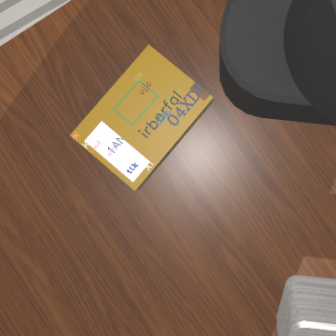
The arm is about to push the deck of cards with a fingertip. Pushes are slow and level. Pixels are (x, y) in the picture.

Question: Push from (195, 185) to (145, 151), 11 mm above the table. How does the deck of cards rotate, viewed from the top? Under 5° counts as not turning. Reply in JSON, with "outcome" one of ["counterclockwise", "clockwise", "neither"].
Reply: {"outcome": "clockwise"}
